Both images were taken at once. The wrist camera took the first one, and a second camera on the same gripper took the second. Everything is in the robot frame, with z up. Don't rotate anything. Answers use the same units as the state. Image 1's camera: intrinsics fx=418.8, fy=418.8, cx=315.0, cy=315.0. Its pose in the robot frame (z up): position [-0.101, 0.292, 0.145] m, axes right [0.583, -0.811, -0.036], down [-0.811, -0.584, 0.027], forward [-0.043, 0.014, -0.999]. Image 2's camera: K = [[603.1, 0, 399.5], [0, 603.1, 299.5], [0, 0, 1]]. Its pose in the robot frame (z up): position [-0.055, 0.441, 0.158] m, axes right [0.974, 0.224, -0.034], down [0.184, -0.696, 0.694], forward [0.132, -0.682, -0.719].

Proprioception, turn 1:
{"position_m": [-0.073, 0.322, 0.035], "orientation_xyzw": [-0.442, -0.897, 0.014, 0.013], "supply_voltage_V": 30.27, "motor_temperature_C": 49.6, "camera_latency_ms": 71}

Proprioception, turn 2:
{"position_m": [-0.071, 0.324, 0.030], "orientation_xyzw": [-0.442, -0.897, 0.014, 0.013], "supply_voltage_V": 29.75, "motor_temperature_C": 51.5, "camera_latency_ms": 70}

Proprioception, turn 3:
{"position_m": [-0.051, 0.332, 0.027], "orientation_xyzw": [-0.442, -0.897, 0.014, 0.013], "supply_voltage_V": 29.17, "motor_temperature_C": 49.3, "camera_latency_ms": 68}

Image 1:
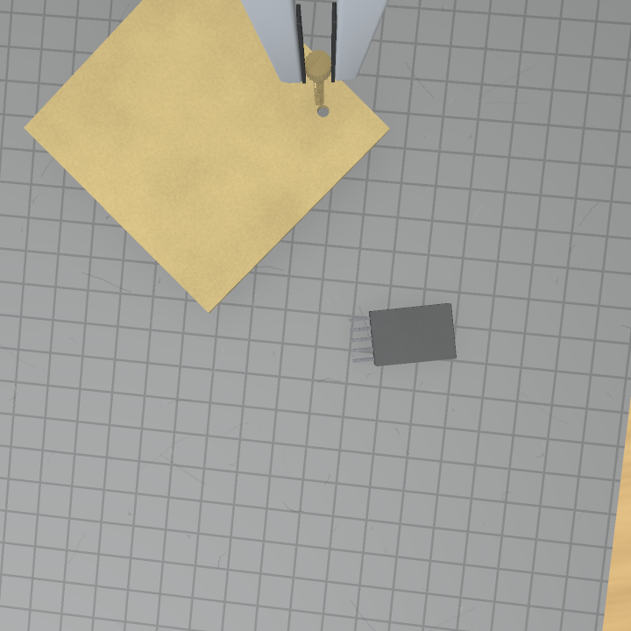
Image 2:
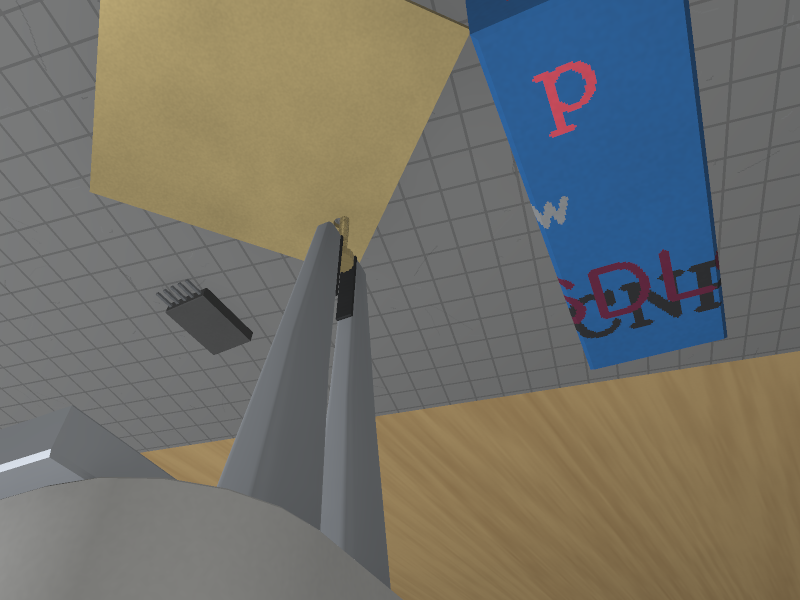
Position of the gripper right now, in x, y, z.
[-0.051, 0.332, 0.027]
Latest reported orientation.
[-0.442, -0.897, 0.014, 0.013]
